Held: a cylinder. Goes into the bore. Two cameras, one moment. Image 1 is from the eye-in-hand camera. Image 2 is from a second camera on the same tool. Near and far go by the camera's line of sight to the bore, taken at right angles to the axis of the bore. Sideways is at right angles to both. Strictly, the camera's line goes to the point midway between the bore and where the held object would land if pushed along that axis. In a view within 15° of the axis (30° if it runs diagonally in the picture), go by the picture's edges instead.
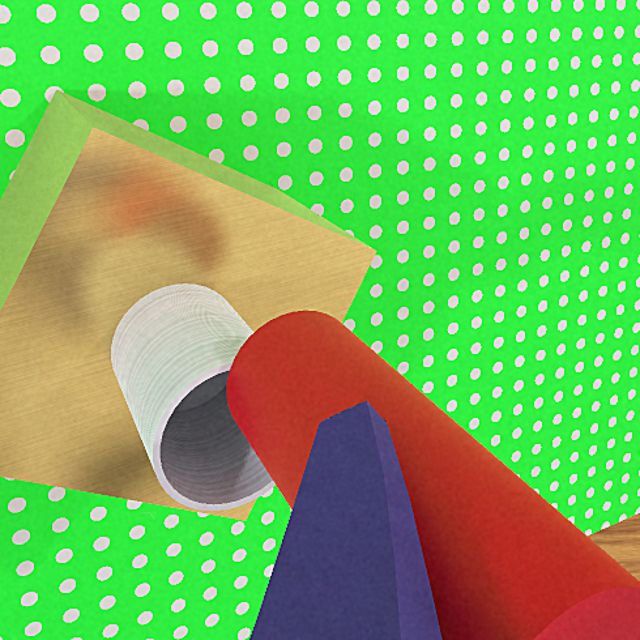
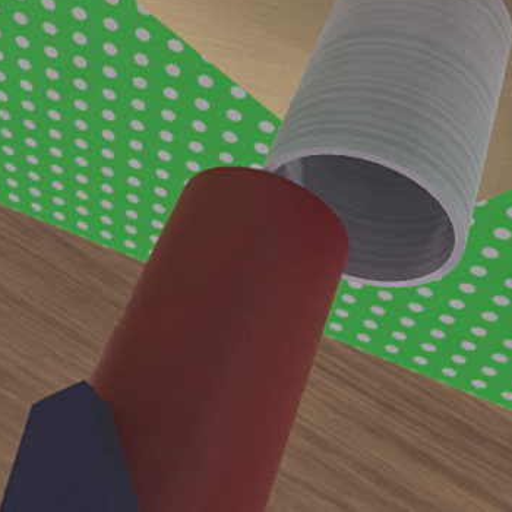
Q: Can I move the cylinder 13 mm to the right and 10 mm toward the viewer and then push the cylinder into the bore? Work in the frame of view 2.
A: Yes. It's already straight, so go ahead.

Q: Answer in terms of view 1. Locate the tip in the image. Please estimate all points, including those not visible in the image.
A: [295, 377]

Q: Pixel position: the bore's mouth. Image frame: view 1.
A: [234, 436]

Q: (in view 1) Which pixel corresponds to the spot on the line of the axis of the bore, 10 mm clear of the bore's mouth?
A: [250, 463]

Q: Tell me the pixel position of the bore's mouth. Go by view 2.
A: [354, 221]

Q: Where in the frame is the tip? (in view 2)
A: [262, 226]

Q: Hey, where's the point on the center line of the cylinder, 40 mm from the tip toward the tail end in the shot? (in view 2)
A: [169, 451]

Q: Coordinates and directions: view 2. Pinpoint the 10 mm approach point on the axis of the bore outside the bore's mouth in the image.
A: [336, 273]

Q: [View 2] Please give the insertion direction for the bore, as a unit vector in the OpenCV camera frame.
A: [0.42, -0.69, 0.60]

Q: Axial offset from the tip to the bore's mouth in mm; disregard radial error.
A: 0 mm

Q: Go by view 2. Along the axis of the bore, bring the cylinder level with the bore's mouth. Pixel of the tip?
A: [262, 225]

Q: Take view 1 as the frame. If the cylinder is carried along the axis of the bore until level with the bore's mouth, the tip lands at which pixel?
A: [294, 376]
